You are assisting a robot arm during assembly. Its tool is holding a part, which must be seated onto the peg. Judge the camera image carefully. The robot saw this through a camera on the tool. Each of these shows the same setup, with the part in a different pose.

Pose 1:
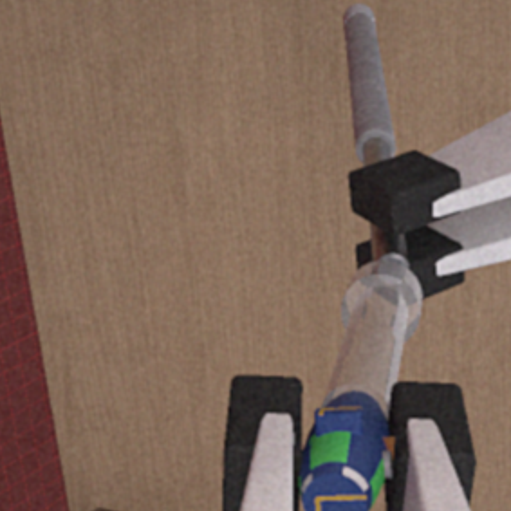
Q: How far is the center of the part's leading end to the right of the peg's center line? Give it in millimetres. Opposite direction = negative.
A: -1.9

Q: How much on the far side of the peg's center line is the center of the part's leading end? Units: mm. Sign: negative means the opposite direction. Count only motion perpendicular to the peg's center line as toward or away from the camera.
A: -0.3

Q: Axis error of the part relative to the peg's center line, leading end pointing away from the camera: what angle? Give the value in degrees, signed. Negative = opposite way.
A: 13

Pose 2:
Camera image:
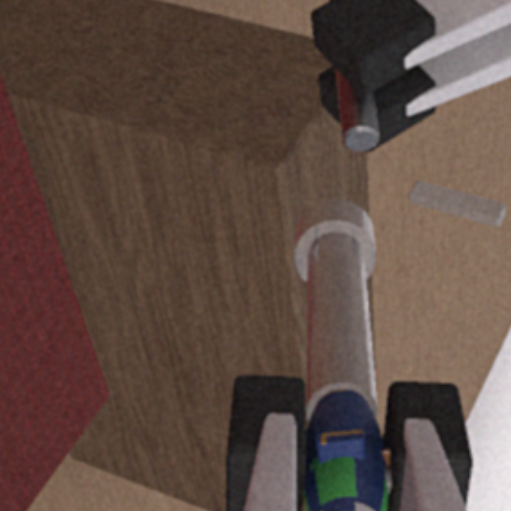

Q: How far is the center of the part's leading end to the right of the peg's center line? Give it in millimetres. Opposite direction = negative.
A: -5.9

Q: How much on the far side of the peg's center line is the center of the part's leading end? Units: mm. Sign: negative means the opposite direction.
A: 6.2

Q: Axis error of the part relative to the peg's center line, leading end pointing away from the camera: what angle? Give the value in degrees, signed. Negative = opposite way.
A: 29

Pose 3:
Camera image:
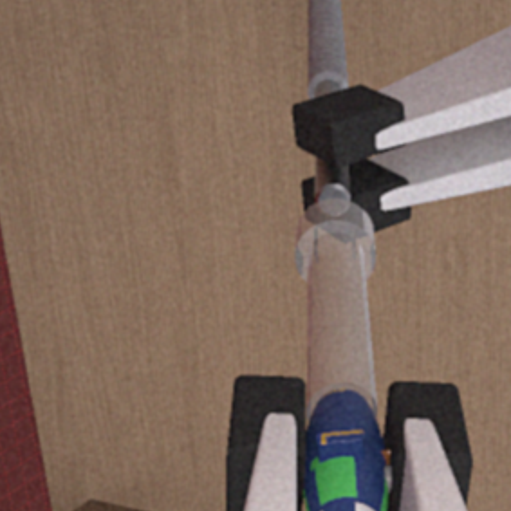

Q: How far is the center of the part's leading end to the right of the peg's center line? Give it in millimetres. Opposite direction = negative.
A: 0.0

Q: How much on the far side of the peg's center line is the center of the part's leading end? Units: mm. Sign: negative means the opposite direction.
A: 0.0

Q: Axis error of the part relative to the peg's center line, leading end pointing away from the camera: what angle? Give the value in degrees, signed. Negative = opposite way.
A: 0

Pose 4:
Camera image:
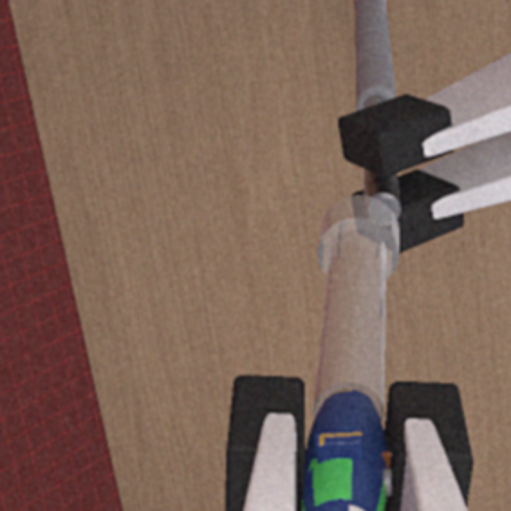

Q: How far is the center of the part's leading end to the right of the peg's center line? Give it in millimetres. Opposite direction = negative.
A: -4.0

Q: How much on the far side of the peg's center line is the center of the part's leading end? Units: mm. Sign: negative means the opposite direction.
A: -0.9

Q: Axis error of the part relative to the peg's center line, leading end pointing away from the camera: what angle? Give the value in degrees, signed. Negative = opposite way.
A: -3

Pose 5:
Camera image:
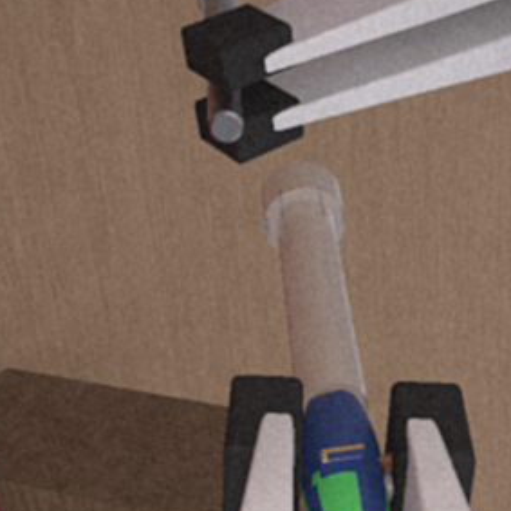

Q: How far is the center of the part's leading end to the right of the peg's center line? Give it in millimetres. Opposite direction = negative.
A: 11.3

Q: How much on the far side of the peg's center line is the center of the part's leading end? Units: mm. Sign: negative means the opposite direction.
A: -1.1

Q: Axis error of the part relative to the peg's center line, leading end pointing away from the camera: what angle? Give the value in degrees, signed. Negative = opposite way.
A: 0

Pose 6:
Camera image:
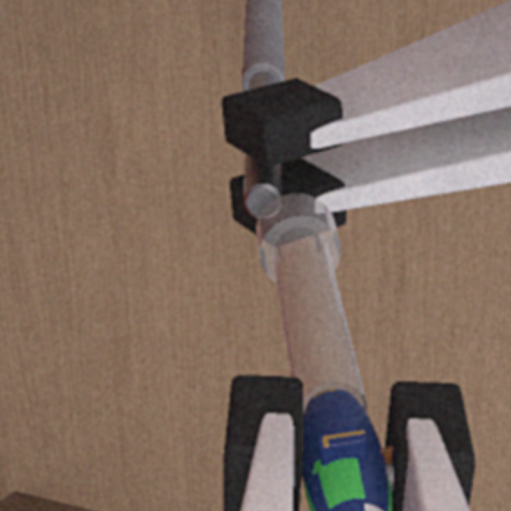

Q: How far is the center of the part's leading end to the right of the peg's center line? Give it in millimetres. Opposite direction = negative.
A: 5.3

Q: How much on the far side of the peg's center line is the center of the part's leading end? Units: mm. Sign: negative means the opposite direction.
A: 4.5

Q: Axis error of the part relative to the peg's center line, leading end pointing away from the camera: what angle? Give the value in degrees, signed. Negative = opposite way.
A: -1

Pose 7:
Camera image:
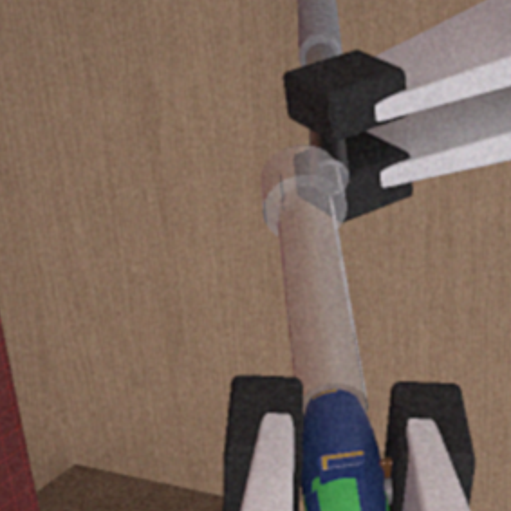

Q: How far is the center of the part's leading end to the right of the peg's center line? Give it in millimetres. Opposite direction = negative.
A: -4.6

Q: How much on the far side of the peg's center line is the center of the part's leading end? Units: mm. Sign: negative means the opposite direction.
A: -0.8

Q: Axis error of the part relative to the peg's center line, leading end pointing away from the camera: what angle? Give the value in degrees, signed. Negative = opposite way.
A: -9
